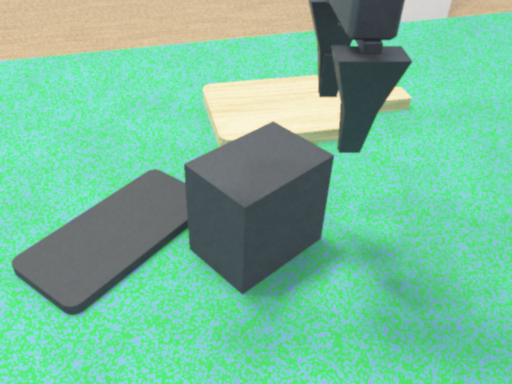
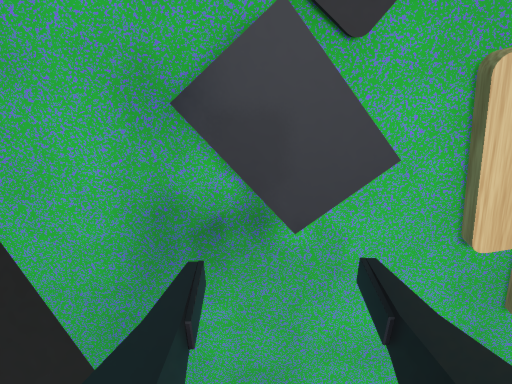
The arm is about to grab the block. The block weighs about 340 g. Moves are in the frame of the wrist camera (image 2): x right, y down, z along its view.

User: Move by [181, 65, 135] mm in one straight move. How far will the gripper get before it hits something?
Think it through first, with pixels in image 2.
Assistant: Path of the gripper's tip: [281, 270] to [495, 311]
Height above the table: 111 mm to 21 mm
Nothing is in the way.
Answer: All the way
